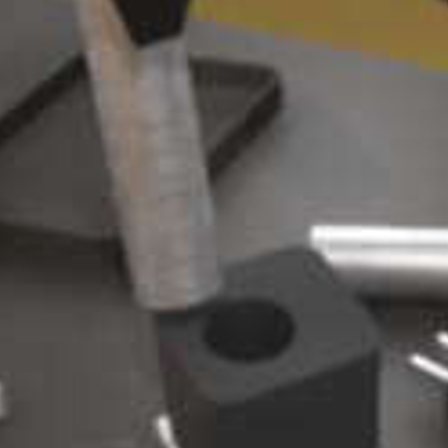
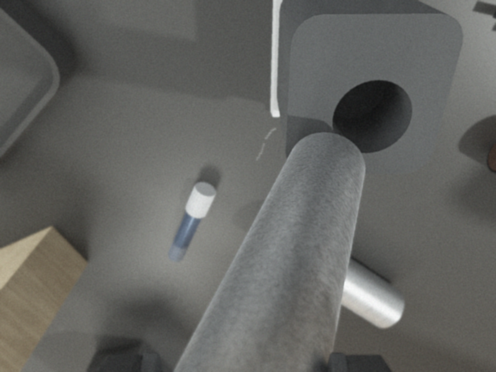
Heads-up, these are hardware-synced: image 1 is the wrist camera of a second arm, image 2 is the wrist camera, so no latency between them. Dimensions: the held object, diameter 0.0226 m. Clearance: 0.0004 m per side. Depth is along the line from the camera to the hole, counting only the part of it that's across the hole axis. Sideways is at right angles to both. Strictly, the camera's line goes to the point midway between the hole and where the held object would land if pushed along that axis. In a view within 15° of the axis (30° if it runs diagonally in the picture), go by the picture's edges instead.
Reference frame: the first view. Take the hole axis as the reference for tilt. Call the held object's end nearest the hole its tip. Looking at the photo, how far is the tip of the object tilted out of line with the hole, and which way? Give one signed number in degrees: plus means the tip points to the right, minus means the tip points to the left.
4.6°
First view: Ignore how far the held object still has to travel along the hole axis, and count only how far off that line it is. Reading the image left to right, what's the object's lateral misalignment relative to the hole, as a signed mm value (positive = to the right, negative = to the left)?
-15.9 mm
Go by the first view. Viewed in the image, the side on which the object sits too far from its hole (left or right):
Left
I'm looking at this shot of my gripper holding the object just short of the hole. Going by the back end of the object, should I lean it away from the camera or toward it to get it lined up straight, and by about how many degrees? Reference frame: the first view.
Toward the camera, 18.2°
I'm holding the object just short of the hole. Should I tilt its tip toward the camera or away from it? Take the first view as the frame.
Away from the camera.
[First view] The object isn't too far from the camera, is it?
Yes, it is.
